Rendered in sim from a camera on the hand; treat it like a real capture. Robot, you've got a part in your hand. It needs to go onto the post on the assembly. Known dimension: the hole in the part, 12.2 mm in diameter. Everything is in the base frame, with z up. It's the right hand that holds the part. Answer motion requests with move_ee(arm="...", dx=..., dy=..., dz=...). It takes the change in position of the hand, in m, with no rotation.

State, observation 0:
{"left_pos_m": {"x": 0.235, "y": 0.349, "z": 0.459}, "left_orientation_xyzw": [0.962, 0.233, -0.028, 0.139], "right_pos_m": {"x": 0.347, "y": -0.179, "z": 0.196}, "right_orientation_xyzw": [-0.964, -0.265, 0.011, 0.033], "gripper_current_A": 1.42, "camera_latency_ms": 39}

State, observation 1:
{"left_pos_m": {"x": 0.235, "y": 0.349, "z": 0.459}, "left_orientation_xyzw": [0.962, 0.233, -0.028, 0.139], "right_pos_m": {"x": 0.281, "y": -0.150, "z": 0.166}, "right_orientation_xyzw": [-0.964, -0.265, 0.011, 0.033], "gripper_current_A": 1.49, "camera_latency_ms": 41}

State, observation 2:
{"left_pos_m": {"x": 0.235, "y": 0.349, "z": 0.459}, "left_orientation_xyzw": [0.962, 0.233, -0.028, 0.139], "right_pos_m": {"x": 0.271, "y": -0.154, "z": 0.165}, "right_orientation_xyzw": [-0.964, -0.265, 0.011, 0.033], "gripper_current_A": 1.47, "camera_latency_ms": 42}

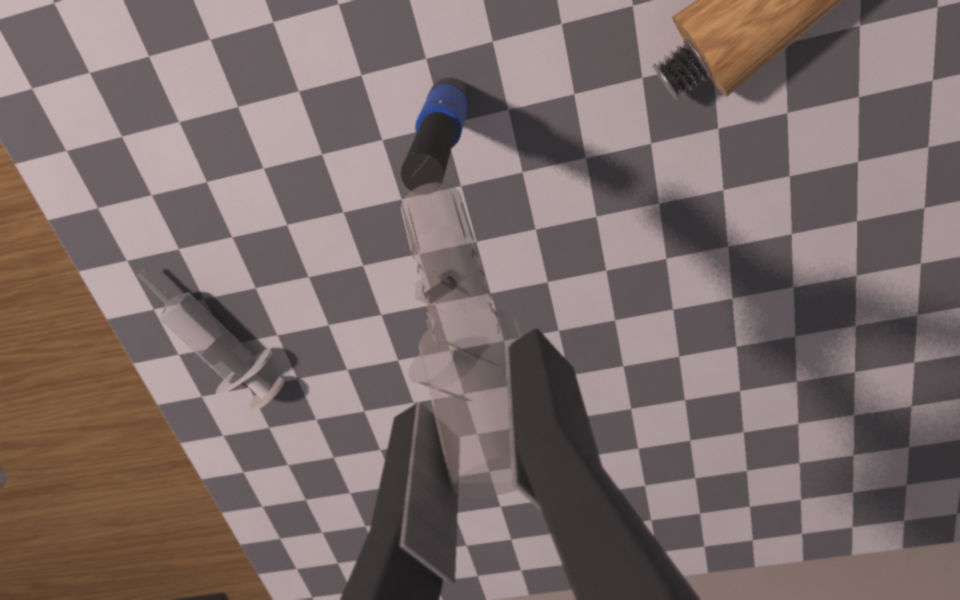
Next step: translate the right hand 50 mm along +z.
move_ee(arm="right", dx=0.000, dy=0.000, dz=0.050)
